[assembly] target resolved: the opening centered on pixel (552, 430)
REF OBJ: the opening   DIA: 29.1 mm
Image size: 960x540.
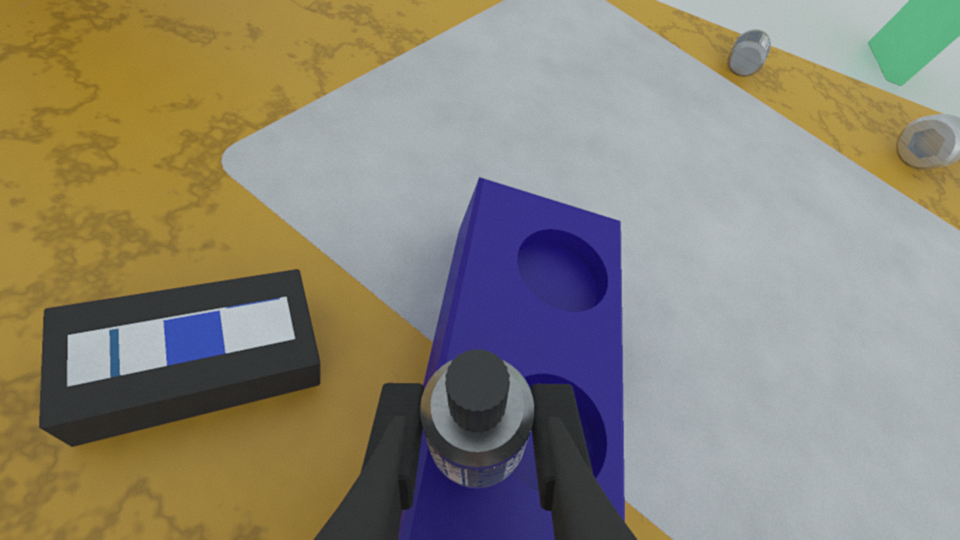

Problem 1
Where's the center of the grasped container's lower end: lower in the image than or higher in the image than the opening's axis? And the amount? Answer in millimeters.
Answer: lower, 4.8 mm
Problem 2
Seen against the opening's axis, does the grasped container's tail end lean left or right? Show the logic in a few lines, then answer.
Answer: Leading end at (477, 439)
30 mm back along its center line: (477, 392)
If it were straight, that would be at (522, 395)
The difference has a component of 43.4 px left
At about 5.69 px/mm, that's 43.4 / 5.69 = 7.6 mm
Its tail end leans asin(7.6 / 30) = 15° that way, so its leading end points right
Answer: left
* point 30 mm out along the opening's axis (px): (610, 389)
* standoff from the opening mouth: 5.9 mm
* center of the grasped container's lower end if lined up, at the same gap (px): (561, 424)
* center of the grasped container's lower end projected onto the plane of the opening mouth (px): (470, 445)
